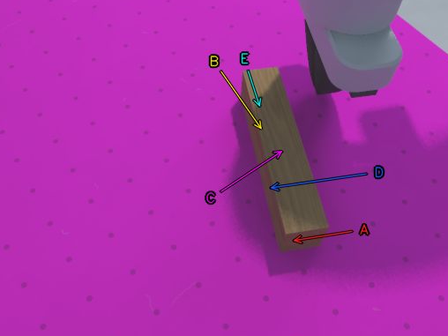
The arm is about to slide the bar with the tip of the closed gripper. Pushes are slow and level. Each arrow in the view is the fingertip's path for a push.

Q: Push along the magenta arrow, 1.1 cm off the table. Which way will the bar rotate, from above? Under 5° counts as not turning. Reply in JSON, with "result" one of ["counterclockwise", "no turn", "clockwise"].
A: {"result": "no turn"}
